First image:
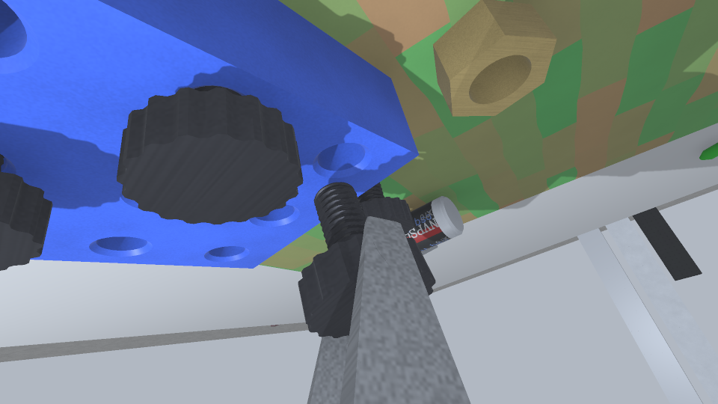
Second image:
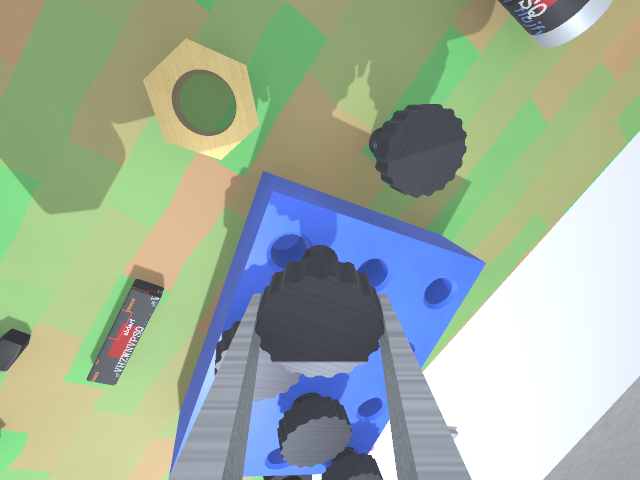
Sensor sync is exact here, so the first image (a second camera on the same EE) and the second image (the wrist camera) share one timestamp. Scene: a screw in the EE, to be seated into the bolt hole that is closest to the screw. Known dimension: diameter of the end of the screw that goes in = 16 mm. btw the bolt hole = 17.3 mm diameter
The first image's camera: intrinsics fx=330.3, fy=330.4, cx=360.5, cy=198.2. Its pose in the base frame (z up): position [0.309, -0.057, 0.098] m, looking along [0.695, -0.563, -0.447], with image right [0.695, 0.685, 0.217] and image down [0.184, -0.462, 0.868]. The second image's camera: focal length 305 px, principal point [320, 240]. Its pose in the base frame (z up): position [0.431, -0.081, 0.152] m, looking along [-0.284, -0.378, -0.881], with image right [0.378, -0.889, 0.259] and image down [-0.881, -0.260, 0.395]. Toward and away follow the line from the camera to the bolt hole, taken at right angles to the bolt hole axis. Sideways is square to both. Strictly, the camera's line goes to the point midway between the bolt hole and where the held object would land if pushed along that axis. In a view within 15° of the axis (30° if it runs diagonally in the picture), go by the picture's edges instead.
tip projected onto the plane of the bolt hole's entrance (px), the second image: [315, 252]
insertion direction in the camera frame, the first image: [-0.22, -0.87, 0.45]
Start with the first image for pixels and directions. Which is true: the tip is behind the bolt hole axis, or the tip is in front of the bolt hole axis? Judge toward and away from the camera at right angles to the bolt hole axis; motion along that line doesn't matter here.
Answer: behind
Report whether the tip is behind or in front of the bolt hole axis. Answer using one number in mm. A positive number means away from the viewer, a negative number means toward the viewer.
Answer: +9.9
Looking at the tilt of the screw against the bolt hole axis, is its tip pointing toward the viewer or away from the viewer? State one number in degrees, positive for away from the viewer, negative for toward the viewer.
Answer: +14
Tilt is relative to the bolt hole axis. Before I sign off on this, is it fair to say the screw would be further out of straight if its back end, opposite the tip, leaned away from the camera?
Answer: No
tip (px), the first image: [334, 196]
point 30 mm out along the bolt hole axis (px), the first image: [361, 240]
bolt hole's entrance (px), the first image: [342, 161]
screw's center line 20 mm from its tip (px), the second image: [319, 286]
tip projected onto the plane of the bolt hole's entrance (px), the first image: [331, 179]
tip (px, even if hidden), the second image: [319, 260]
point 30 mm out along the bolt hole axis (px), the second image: [305, 290]
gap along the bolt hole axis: 7.6 mm
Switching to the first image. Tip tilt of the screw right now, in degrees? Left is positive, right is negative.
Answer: +6°
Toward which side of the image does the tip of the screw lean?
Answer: Left
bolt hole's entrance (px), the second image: [290, 253]
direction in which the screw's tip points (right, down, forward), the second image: [0.00, -0.41, 0.91]
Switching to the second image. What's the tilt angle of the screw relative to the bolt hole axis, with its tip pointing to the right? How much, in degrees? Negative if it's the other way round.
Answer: +14
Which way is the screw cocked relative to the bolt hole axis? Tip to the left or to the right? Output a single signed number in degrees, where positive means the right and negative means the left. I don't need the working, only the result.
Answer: +14
